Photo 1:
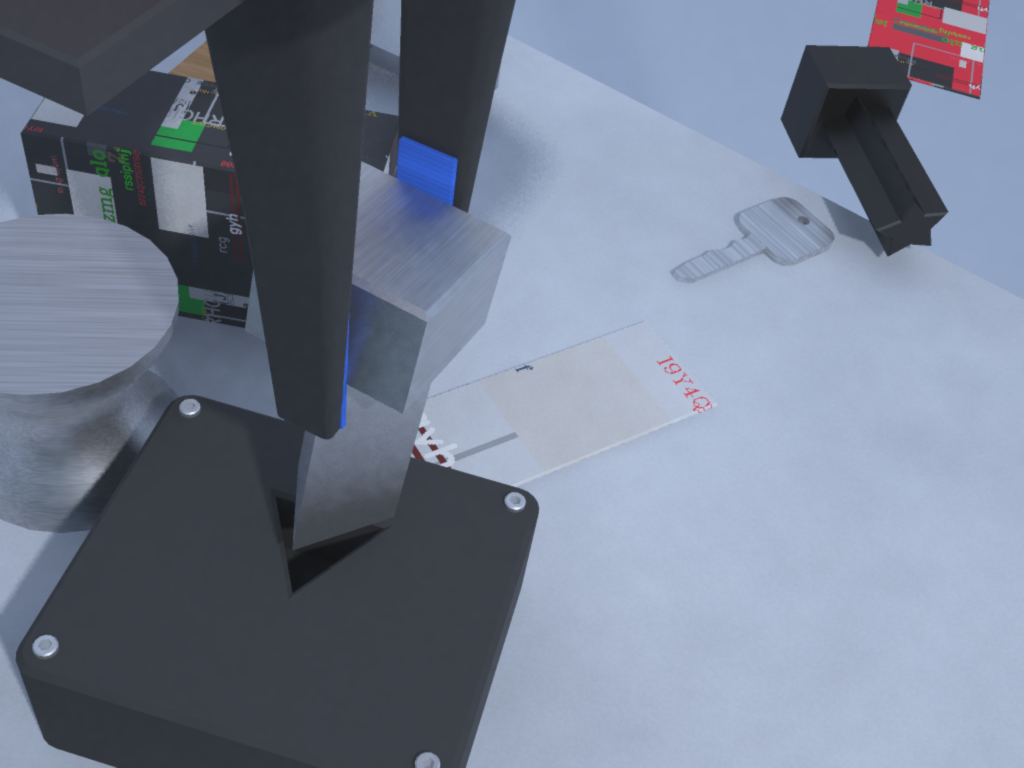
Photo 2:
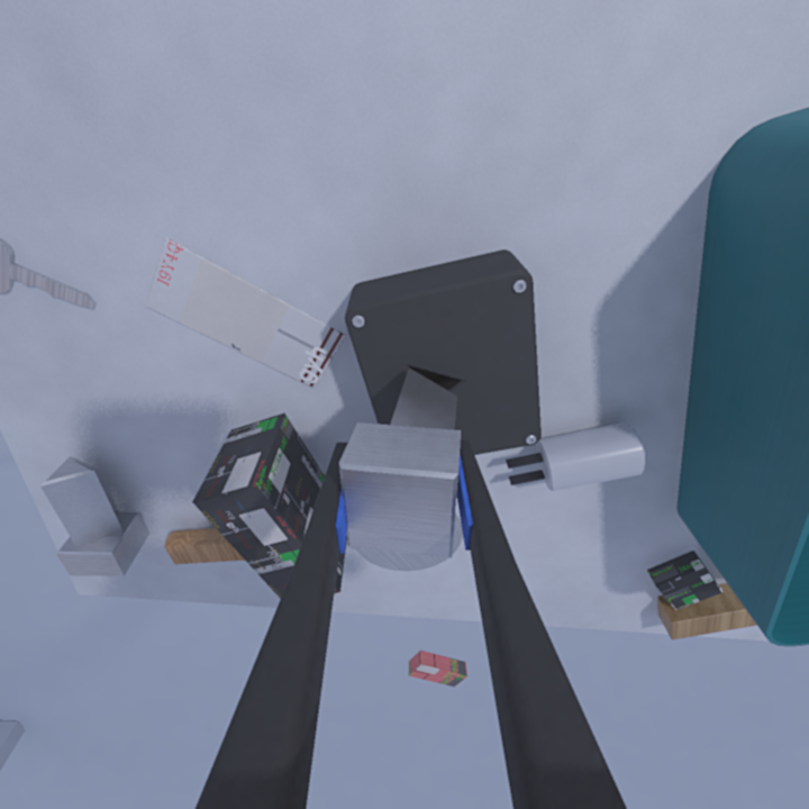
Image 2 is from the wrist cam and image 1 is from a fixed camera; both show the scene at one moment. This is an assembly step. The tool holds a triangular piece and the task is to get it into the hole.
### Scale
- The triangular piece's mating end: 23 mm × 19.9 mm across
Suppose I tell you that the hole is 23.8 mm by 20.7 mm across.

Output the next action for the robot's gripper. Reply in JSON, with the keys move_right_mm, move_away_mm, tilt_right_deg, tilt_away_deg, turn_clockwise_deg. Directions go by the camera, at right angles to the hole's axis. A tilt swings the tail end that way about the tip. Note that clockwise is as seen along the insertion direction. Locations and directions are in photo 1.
{"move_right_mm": -1.9, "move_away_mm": -1.8, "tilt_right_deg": -8, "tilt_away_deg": -6, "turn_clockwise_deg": -12}
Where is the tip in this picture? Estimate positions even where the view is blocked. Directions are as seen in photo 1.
[327, 513]
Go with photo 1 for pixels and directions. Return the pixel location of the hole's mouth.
[317, 535]
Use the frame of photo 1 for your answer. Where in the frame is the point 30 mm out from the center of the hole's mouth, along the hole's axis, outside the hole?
[318, 442]
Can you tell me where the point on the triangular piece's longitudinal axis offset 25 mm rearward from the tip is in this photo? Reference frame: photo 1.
[347, 425]
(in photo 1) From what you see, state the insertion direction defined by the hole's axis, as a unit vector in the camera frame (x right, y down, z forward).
[-0.12, 0.66, 0.74]
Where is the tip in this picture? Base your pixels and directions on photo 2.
[425, 392]
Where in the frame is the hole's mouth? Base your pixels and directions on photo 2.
[430, 387]
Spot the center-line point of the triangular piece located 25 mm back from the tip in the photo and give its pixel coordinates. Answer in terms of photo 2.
[417, 425]
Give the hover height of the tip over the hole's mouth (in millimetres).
5.1
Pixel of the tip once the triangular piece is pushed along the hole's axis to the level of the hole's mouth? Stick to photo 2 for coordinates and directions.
[424, 386]
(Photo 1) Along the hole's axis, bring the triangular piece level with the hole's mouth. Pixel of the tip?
[327, 528]
